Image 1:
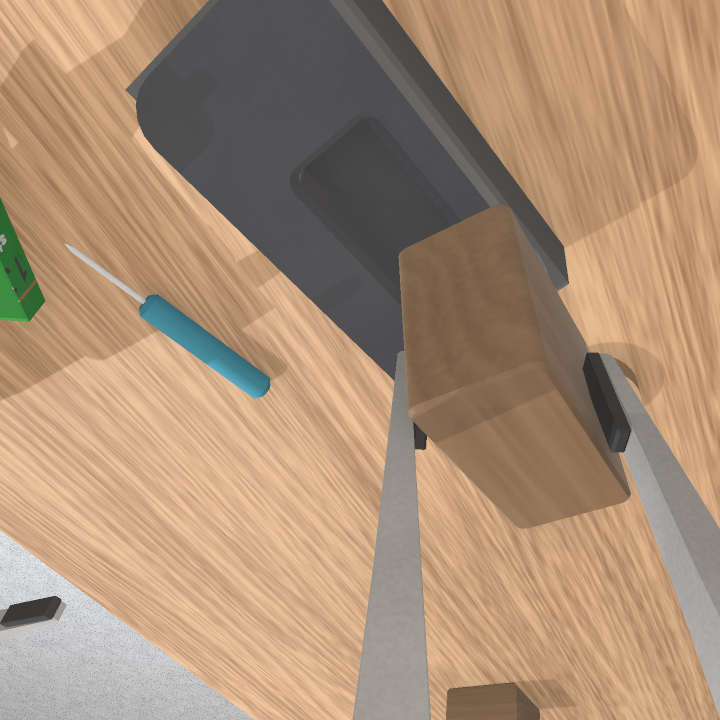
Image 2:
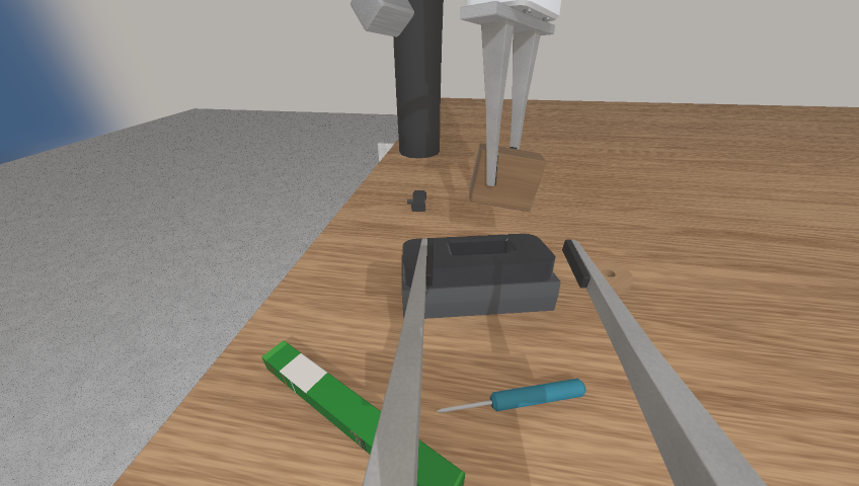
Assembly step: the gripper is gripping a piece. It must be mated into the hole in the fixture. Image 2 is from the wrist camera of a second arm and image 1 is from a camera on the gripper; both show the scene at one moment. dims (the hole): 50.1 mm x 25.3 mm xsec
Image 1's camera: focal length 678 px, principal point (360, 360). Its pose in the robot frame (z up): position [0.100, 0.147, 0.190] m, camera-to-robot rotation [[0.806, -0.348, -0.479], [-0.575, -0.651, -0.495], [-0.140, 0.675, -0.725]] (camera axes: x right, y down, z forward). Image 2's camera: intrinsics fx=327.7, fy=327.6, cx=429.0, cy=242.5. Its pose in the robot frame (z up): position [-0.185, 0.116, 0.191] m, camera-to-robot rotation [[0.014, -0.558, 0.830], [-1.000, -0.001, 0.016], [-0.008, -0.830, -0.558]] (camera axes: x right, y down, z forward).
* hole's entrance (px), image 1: (396, 222)
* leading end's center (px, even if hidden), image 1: (498, 302)
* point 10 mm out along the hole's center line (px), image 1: (397, 240)
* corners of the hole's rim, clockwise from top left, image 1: (292, 180), (371, 113), (493, 261), (416, 312)
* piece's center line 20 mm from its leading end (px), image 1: (511, 372)
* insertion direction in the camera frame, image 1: [0.03, -0.61, 0.79]
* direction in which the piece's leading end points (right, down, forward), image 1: [0.00, -0.75, 0.66]
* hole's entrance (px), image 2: (480, 246)
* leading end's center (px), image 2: (498, 201)
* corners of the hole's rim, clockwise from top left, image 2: (448, 241), (506, 238), (515, 251), (452, 254)
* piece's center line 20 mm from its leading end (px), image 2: (504, 178)
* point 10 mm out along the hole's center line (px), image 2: (481, 234)
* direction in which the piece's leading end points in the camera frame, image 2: [-0.16, 0.85, 0.51]
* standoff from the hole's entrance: 32.8 mm
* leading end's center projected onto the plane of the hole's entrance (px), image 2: (495, 237)
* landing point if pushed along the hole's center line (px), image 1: (480, 233)
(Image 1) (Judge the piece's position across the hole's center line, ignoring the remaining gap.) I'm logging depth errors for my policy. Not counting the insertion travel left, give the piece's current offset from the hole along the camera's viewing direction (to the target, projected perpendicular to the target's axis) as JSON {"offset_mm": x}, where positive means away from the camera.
{"offset_mm": 7.0}
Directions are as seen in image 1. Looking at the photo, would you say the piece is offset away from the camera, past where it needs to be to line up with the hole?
Yes
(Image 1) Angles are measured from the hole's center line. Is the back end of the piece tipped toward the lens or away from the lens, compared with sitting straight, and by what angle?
Away from the lens, 11.4°
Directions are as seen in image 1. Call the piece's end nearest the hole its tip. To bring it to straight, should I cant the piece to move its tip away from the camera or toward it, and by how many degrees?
Tip away from the camera, 11.4°
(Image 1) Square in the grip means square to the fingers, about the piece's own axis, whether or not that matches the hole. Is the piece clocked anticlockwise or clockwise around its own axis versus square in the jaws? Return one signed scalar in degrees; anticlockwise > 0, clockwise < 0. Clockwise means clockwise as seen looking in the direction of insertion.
31.7
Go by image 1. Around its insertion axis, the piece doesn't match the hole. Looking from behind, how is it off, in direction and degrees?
Clockwise by 8.2°
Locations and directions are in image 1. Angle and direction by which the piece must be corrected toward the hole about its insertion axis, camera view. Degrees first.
8.2° counterclockwise
